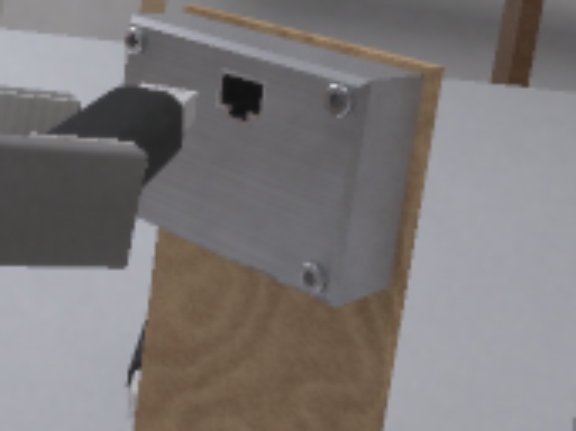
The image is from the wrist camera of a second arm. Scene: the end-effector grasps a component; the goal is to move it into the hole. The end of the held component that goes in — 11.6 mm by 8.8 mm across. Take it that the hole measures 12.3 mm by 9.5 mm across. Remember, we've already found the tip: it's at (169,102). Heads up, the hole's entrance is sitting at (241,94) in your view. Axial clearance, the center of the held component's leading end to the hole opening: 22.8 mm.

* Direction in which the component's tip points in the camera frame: [0.24, -0.23, 0.94]
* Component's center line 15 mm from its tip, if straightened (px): (115,107)
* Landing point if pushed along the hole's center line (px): (241,94)
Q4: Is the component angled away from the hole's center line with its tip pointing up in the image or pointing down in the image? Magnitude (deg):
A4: 13 degrees up
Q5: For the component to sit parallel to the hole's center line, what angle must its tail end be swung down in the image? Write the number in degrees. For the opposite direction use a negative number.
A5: -13
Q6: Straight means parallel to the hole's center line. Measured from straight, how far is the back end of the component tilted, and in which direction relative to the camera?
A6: 24°, toward the camera
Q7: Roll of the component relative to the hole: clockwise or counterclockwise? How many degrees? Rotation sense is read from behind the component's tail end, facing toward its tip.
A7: 0 degrees
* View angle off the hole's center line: 42 degrees
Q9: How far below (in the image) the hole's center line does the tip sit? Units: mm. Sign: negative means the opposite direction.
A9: 0.1
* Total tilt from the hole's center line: 27 degrees
